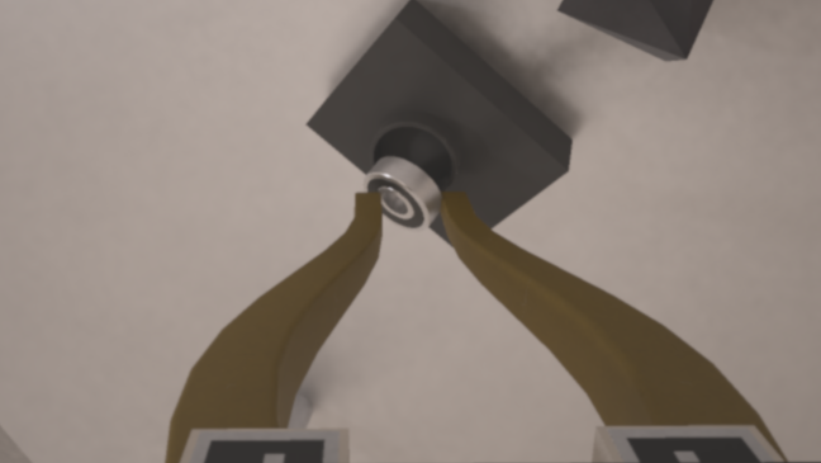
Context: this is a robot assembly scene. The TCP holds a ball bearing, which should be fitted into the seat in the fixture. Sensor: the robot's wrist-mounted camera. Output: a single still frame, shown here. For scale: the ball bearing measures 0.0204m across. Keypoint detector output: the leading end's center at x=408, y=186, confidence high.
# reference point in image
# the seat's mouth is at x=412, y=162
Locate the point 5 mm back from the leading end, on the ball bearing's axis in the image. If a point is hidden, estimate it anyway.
x=398, y=199

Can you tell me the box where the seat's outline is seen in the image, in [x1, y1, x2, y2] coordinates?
[373, 126, 451, 196]

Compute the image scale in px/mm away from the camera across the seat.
3.2

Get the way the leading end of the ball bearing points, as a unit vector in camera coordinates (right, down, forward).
[0.58, -0.67, 0.47]

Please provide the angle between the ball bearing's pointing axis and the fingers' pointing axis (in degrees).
49 deg

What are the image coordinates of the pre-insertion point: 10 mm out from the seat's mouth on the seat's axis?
x=401, y=183

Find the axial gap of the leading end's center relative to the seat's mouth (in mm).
4 mm

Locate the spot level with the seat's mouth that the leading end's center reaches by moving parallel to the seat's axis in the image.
x=413, y=177

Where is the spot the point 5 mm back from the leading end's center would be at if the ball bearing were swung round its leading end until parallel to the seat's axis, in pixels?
x=403, y=197

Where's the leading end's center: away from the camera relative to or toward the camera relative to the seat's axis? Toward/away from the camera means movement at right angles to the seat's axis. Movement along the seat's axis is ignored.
away

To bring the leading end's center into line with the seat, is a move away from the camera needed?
no

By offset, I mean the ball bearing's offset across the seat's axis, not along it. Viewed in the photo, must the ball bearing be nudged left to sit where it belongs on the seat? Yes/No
Yes

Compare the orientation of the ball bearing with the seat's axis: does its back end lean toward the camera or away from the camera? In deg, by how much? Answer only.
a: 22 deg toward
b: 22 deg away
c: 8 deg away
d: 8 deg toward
b

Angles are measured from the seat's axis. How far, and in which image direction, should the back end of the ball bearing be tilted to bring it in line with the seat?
12° to the right
